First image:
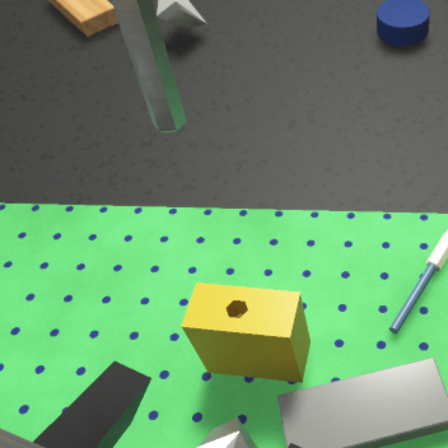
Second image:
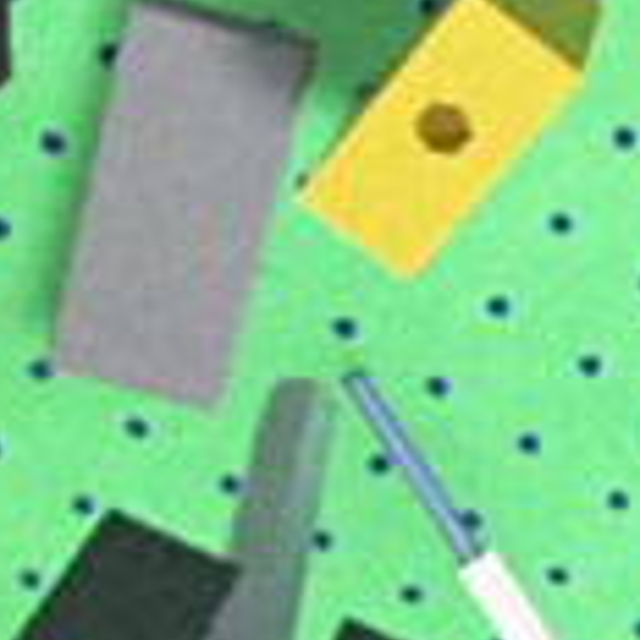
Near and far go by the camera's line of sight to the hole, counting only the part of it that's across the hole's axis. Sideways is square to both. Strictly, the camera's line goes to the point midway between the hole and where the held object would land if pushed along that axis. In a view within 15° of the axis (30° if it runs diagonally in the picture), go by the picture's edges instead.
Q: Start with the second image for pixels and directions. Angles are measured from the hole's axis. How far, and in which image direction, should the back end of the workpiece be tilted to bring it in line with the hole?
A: 7° to the left
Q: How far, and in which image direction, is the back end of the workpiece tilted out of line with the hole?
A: 7° to the right
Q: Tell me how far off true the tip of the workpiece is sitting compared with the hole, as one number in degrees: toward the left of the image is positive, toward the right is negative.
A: 7°
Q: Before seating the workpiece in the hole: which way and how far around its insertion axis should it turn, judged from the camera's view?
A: clockwise 12°
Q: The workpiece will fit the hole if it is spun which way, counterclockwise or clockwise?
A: clockwise
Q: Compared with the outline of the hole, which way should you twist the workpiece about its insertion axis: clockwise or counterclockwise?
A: Twist it clockwise.
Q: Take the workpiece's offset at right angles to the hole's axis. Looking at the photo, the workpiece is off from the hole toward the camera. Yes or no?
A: No
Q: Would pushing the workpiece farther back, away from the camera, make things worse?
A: Yes
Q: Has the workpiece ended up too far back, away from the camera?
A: Yes
